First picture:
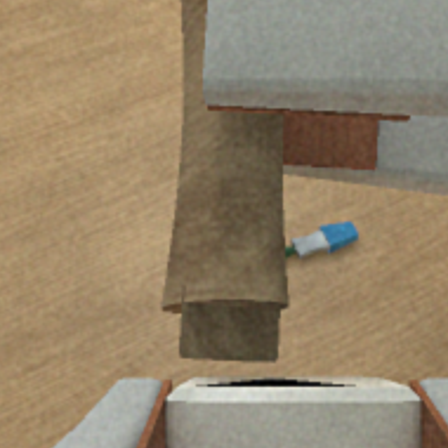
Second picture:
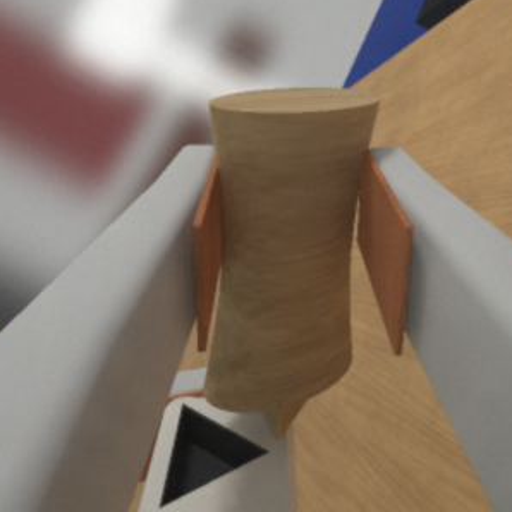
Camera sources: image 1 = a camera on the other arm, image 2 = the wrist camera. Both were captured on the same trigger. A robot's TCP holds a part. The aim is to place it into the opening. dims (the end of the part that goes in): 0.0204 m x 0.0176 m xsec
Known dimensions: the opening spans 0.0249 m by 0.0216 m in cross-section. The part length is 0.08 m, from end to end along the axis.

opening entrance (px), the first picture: (275, 383)
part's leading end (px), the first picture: (217, 360)
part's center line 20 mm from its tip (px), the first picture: (223, 258)
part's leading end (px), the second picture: (279, 402)
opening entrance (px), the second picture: (204, 450)
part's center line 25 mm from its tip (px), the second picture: (285, 318)
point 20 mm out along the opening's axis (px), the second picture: (202, 377)
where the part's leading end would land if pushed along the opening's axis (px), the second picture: (279, 413)
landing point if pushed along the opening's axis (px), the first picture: (217, 377)
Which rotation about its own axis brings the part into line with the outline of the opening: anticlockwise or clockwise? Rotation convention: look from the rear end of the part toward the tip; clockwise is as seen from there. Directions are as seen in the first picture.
clockwise
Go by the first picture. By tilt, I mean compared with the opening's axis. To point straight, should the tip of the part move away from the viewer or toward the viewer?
away
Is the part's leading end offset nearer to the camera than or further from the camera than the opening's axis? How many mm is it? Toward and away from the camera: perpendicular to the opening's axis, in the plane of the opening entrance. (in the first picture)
further, 18.1 mm
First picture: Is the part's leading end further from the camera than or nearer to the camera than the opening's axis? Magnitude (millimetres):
further, 18.1 mm
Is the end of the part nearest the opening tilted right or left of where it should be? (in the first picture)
left
